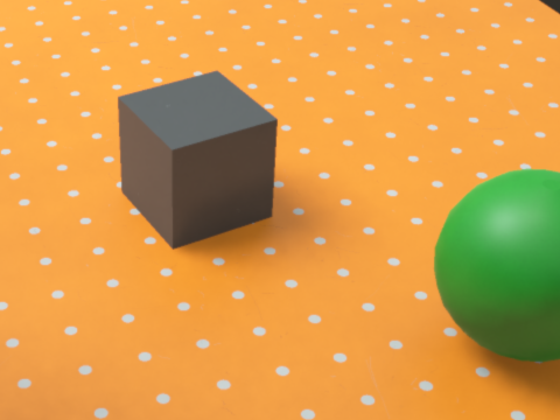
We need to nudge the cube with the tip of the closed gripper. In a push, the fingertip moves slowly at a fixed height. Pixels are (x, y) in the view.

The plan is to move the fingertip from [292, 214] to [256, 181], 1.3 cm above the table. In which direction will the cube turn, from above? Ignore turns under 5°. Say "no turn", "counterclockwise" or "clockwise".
counterclockwise
